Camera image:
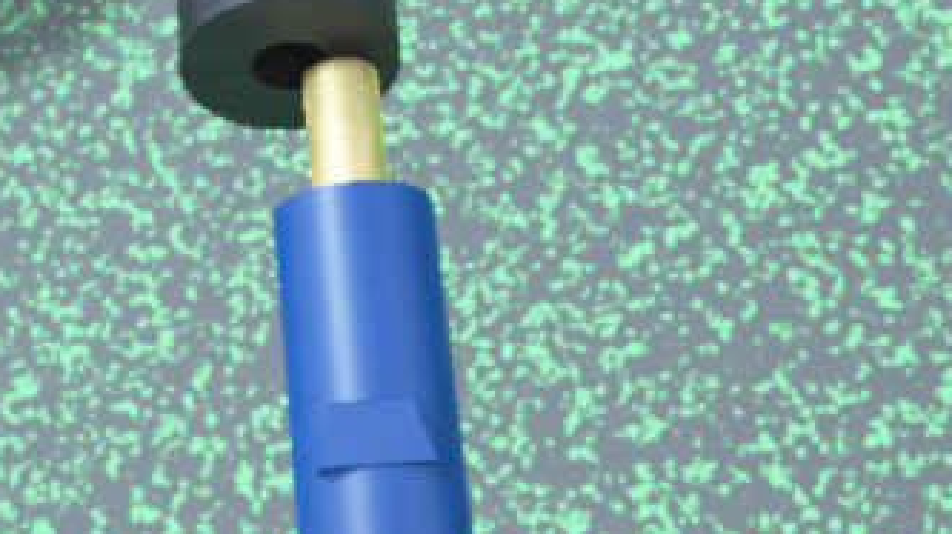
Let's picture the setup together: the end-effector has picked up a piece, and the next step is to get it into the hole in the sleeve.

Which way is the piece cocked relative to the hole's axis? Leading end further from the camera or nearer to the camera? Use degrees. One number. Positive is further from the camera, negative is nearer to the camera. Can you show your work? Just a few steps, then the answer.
Leading end at (339, 74)
20 mm back along its center line: (374, 421)
If it were straight, that would be at (368, 395)
The difference has a component of 32.3 px further from the camera
At about 8.87 px/mm, that's 32.3 / 8.87 = 3.6 mm
Its rear end leans asin(3.6 / 20) = 10° that way, so its leading end points nearer to the camera
=> -10

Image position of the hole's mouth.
(290, 65)

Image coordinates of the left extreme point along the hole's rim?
(251, 68)

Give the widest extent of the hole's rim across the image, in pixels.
79

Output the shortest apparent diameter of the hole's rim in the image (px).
48

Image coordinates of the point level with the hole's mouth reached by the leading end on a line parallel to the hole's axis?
(339, 67)
